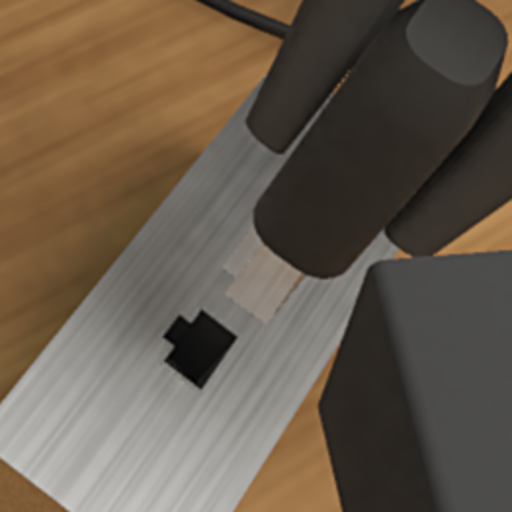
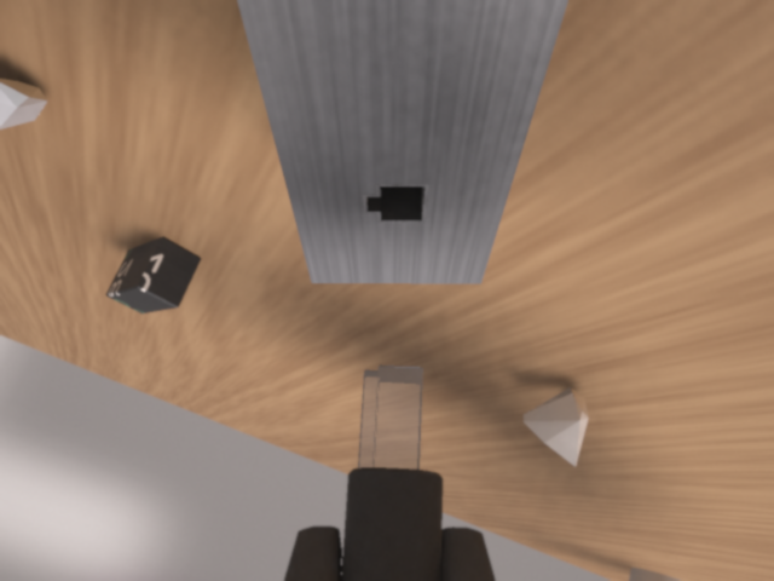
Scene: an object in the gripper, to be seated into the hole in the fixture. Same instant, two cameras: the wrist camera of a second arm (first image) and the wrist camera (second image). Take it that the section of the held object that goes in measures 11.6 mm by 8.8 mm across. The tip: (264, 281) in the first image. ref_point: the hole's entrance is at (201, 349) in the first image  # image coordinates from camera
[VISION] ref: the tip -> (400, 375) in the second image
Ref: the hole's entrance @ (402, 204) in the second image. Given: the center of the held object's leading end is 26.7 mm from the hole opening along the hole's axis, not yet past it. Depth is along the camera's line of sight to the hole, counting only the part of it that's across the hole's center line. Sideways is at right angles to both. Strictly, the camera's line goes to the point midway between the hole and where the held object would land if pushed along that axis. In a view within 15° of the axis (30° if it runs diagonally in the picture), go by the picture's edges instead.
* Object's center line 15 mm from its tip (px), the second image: (395, 474)
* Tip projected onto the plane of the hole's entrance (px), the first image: (183, 371)
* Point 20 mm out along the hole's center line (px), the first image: (261, 282)
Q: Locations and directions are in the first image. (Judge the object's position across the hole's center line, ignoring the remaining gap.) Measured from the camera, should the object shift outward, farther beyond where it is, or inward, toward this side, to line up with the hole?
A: Outward
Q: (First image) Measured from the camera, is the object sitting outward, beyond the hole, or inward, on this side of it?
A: Inward
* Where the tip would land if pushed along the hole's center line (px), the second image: (400, 218)
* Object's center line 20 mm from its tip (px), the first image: (331, 196)
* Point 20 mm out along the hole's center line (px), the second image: (401, 323)
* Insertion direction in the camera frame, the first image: [-0.33, 0.46, 0.82]
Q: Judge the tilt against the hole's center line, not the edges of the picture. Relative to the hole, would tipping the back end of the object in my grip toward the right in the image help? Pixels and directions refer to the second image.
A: Yes
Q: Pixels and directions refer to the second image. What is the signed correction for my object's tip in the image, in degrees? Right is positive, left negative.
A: -2°
